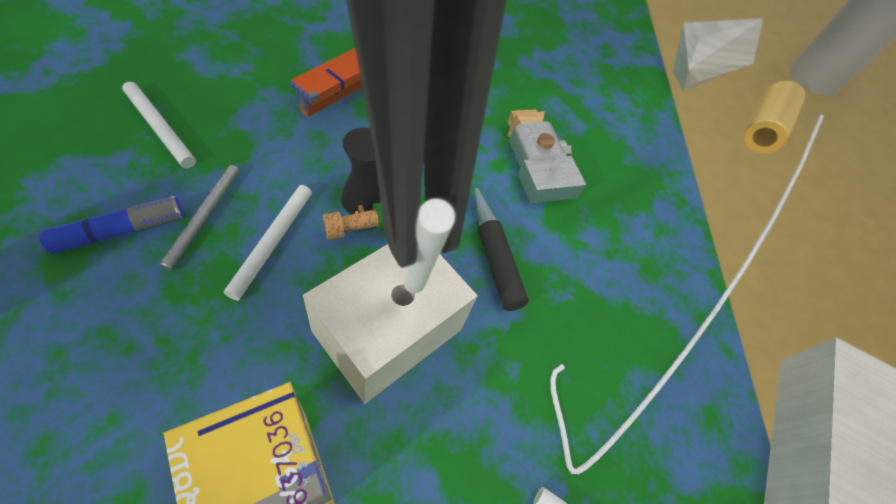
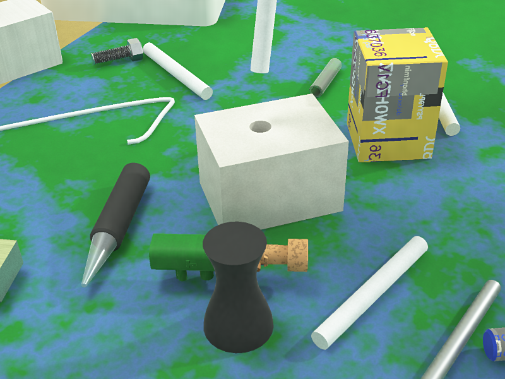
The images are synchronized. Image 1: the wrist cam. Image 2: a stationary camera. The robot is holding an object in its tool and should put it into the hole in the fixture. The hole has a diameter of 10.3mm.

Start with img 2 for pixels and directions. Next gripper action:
Tilt the object's rear end 7 degrees to the left and 14 degrees toward the viewer, pivoting on its tip. Move the object 7 mm toward the viewer. Then slide it straight in.

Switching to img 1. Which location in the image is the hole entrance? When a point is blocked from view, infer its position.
(403, 295)

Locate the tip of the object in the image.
(414, 282)

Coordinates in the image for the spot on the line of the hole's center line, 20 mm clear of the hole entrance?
(406, 272)

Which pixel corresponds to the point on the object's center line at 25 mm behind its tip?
(420, 266)

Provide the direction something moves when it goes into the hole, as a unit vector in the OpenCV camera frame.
[-0.16, 0.52, 0.84]

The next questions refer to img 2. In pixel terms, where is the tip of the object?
(259, 70)

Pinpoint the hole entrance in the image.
(260, 126)

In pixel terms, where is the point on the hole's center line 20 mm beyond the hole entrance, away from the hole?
(259, 88)

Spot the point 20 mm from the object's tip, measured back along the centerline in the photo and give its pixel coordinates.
(264, 26)

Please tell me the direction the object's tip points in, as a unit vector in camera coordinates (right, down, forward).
[-0.10, 0.91, 0.40]

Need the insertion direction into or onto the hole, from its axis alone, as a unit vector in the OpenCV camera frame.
[0.02, 0.79, 0.62]

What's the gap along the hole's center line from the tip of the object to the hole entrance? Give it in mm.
25 mm

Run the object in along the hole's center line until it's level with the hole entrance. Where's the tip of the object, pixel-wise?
(260, 118)

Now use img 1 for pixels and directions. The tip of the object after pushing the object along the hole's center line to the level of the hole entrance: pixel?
(409, 309)
